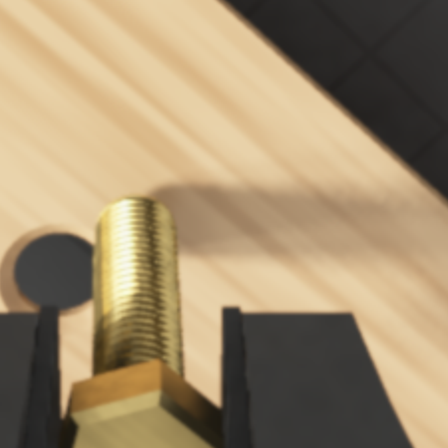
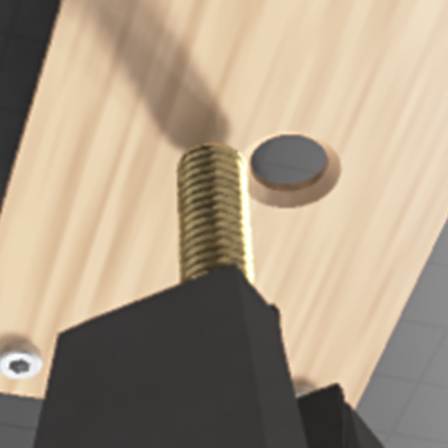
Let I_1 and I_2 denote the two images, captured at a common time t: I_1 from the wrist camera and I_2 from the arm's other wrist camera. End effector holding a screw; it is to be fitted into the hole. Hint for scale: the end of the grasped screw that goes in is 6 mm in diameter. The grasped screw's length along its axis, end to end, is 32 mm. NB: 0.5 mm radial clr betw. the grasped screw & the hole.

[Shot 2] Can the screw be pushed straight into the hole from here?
Not yet. Shift the screw 6.8 mm right and 2.8 mm away from the camera. Then push it straight in.
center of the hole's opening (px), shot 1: [60, 280]
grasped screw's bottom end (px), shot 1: [135, 229]
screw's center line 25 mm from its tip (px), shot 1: [138, 411]
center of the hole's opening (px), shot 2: [289, 170]
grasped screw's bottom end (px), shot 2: [210, 165]
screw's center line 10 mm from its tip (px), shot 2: [214, 253]
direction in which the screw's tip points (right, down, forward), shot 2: [-0.11, -0.59, 0.80]
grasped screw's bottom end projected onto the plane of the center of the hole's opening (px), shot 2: [210, 150]
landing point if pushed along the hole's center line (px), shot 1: [134, 218]
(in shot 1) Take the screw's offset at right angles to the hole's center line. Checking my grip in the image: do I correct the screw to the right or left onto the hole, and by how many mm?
Left, 5.6 mm
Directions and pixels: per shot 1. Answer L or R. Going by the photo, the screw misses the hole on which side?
R
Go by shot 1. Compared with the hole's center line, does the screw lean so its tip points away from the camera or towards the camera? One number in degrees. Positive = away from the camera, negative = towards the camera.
-1.1
